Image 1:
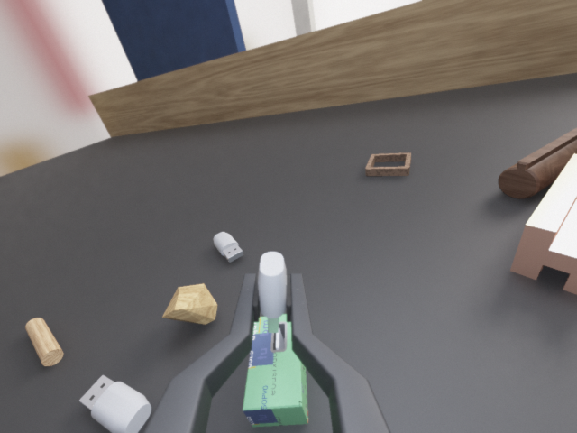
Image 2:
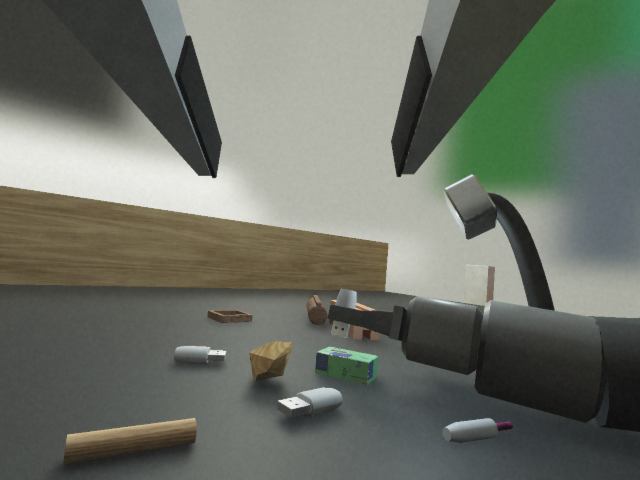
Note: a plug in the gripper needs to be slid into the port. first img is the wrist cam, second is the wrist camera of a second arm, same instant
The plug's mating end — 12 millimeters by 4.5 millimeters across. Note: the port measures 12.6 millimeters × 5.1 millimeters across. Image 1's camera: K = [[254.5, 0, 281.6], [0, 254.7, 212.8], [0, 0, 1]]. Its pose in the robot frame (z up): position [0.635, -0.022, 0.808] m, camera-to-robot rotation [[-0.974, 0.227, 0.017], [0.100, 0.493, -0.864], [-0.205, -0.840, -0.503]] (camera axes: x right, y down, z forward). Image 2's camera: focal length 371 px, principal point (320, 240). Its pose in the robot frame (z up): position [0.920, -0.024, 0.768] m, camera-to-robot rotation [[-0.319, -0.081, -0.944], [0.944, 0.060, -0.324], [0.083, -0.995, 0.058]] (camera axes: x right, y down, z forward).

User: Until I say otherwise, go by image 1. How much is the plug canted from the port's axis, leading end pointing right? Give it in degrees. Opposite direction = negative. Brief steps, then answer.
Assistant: Leading end at (273, 319)
30 mm back along its center line: (272, 272)
If it were straight, that would be at (256, 269)
The difference has a component of 14.2 px right
At about 2.72 px/mm, that's 14.2 / 2.72 = 5.2 mm
Its back end leans asin(5.2 / 30) = 10° that way, so its leading end points left
Answer: -10

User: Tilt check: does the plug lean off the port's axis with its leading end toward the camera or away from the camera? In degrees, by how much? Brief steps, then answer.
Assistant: Leading end at (273, 319)
30 mm back along its center line: (272, 272)
If it were straight, that would be at (256, 269)
The difference has a component of 6.8 px toward the camera
At about 1.81 px/mm, that's 6.8 / 1.81 = 3.8 mm
Its back end leans asin(3.8 / 30) = 7° that way, so its leading end points away from the camera
Answer: Away, 7 deg

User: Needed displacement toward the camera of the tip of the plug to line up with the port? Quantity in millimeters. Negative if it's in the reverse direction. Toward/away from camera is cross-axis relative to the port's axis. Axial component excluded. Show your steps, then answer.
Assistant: Image 1: leading end at (273, 319), port at (279, 336)
Image 2: leading end at (338, 336), port at (338, 351)
Let g be the gap along the axis, d the offset away from image 1's camera, and s the offset to the right in image 1
s ≈ 0.1 mm
In image 1 it looks 6.8 mm out along the axis: 0.58 g + 0.82 d = 6.8
In image 2 it looks 10.6 mm out along the axis: 0.97 g + 0.01 d + 0.23 s = 10.6
Solving: g = 10.9 mm, d = 0.6 mm
Answer: 0.6

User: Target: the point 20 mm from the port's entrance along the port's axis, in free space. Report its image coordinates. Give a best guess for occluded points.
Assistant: (269, 307)

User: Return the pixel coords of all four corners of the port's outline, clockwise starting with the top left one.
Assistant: (274, 324), (284, 323), (284, 349), (273, 350)

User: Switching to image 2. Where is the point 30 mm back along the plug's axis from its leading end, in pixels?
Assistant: (347, 296)

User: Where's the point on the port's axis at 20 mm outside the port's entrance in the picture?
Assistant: (340, 324)

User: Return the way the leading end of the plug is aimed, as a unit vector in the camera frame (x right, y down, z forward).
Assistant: [-0.22, 0.95, -0.21]

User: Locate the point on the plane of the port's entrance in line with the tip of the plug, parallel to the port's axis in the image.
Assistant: (337, 351)

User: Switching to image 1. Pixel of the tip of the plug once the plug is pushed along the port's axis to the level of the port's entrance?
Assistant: (278, 334)
